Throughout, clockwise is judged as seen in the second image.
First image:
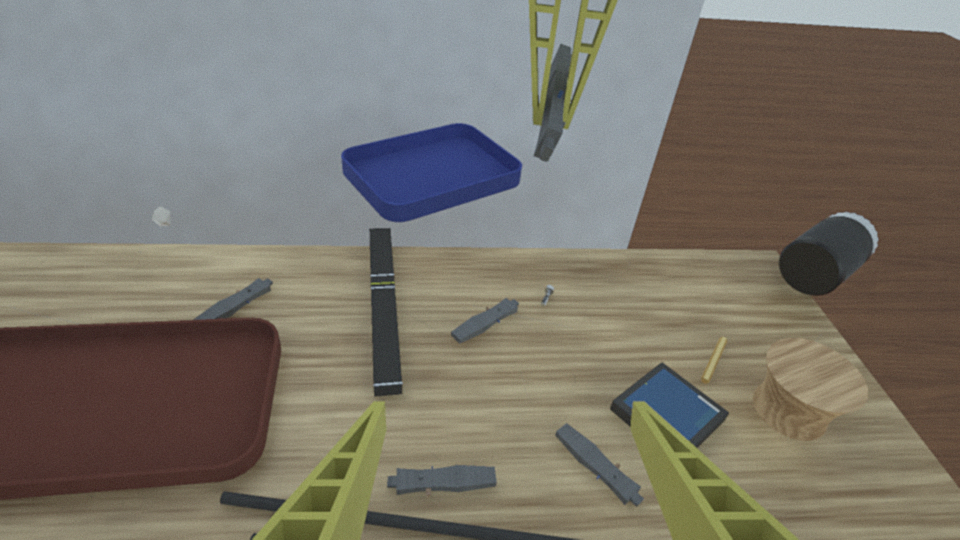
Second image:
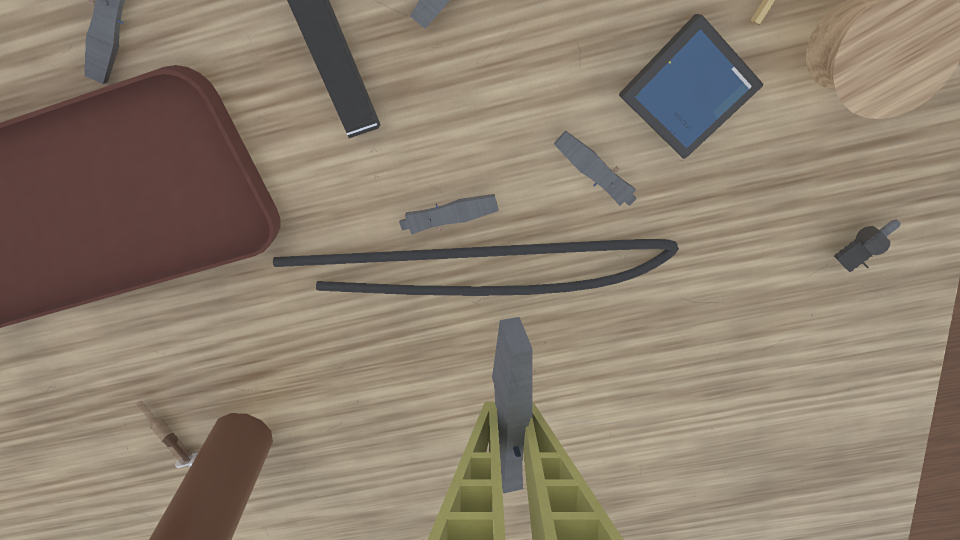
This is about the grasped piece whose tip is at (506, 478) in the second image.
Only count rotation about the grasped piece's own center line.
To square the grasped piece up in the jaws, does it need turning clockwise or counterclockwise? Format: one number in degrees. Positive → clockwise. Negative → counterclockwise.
14

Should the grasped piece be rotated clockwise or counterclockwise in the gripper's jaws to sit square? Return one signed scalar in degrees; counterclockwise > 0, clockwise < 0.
-14
